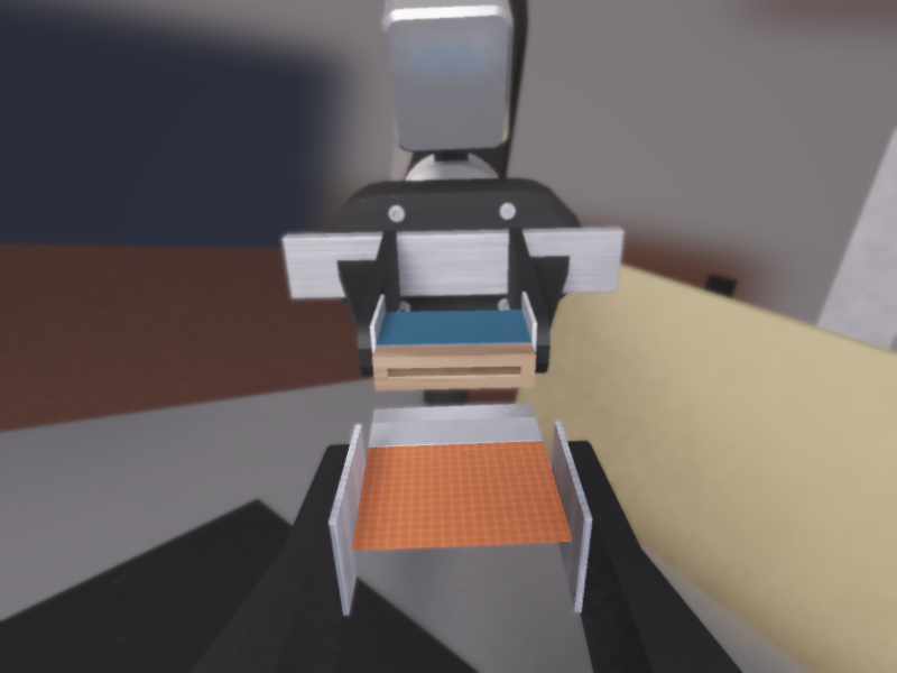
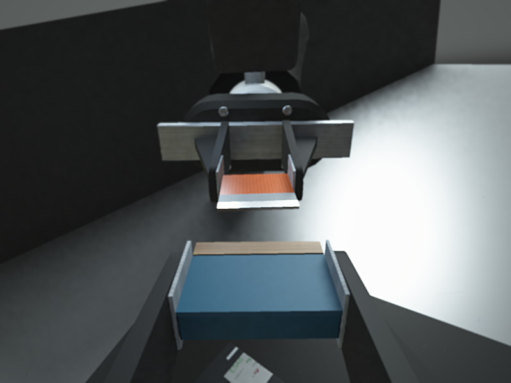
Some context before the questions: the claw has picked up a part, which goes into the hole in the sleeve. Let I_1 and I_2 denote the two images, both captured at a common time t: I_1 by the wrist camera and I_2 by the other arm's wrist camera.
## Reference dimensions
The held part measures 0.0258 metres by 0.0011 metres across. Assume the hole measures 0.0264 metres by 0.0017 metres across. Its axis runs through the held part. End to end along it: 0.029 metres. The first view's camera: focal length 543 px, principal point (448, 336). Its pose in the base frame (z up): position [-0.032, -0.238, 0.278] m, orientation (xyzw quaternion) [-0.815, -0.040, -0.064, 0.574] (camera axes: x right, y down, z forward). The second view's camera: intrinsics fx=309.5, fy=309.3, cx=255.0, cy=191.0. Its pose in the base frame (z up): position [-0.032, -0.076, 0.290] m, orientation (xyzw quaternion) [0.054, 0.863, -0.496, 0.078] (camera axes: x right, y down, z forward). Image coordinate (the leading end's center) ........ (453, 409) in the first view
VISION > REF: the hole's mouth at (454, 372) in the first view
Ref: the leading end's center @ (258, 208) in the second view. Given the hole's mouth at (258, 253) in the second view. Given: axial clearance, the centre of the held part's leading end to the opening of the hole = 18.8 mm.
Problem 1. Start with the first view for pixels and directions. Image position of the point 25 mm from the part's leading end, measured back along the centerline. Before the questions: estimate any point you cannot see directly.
(460, 520)

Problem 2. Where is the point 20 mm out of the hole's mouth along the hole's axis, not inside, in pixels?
(454, 430)

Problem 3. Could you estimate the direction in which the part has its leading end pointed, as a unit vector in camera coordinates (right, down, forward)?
[-0.03, -0.43, 0.90]

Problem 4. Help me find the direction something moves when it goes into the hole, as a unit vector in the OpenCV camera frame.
[0.00, -0.42, 0.91]

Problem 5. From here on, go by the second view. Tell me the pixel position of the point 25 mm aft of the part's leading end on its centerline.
(255, 178)

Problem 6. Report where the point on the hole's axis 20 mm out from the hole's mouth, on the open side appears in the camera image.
(257, 216)

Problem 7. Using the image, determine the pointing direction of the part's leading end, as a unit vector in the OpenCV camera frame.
[0.04, 0.41, -0.91]

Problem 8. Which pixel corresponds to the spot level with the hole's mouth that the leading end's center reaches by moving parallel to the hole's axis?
(259, 242)

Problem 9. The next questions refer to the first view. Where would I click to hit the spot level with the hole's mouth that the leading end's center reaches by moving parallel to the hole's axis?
(452, 357)

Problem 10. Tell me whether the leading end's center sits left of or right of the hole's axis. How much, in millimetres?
0 mm

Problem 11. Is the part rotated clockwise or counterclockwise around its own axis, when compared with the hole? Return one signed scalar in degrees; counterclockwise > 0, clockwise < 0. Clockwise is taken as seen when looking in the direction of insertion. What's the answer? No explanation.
0

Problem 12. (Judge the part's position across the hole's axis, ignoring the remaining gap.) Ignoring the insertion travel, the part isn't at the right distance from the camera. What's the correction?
Move it farther from the camera.

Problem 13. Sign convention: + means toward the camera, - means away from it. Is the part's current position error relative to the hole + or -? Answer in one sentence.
The error is +.

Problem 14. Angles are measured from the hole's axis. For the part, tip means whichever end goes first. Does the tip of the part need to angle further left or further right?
Further right

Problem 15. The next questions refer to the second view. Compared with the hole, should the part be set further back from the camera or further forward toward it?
Further back
